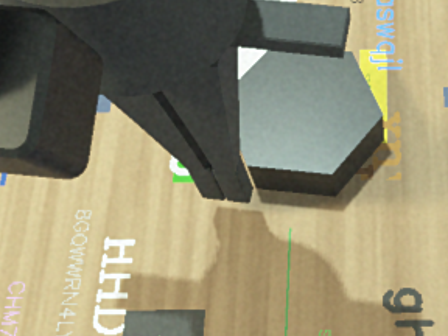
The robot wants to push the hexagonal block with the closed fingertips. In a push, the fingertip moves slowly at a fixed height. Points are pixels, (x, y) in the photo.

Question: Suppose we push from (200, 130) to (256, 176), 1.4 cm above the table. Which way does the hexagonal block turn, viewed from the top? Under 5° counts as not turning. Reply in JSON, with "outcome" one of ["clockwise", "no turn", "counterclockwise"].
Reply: {"outcome": "counterclockwise"}
